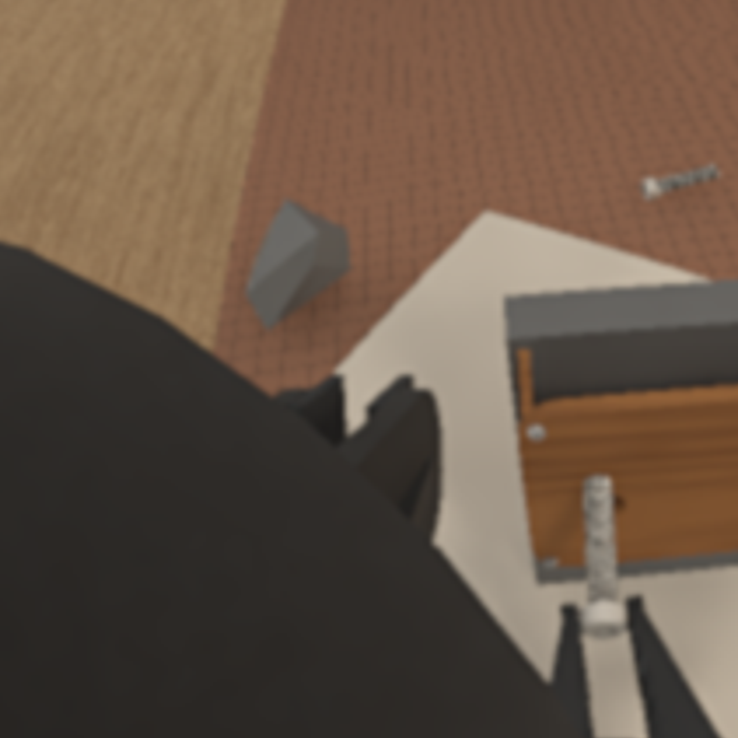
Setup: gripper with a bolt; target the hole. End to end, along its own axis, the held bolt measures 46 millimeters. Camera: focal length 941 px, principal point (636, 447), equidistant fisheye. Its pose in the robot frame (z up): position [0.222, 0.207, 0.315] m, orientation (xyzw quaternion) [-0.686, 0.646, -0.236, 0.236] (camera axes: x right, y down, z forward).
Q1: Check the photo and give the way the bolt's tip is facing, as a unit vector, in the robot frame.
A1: [0.99, 0.11, 0.06]
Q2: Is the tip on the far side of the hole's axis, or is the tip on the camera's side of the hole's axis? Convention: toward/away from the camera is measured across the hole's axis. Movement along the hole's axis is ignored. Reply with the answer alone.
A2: Camera's side
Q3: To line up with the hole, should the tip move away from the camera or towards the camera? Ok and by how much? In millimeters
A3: Away, 12 mm
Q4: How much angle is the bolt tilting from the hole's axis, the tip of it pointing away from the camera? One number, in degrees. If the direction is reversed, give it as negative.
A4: -3
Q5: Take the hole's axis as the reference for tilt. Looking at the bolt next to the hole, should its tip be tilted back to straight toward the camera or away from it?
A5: Its tip should be tilted back away from the camera.
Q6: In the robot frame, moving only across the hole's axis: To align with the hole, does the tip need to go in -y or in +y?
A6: -y
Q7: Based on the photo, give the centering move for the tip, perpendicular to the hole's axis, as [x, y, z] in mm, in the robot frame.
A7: [0.5, -2.9, -12.2]
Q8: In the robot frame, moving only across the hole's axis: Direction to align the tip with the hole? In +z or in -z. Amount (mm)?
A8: -z, 12 mm
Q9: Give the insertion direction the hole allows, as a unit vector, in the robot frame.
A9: [0.98, 0.18, 0.00]
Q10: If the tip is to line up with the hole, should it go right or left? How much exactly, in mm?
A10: Right, 2 mm
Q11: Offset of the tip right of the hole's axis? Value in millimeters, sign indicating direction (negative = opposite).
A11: -2
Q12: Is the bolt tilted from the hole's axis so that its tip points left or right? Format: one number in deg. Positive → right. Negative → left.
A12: 4
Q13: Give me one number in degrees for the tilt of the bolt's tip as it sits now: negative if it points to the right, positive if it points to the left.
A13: -4°
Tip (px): (597, 483)
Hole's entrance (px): (607, 505)
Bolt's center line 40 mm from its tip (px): (603, 611)
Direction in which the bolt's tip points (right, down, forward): [-0.06, -0.81, 0.58]
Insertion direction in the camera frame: [-0.12, -0.77, 0.62]
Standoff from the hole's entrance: 0 mm
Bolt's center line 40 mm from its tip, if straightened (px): (612, 605)
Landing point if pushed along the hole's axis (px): (597, 481)
